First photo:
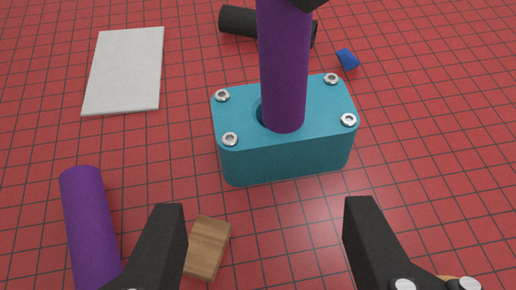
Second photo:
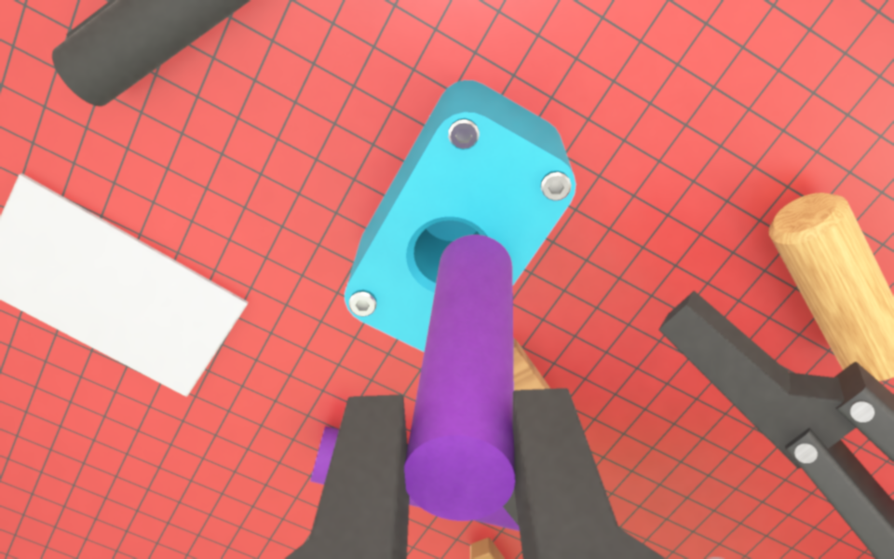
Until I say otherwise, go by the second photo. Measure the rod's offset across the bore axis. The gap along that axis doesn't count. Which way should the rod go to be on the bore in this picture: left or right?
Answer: left

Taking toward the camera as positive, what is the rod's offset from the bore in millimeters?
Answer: -1.5 mm

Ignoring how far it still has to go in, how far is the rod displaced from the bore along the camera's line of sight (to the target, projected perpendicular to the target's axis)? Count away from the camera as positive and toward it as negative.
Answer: +1.5 mm

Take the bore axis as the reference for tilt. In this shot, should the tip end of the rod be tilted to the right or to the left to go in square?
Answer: It should be tilted to the left.
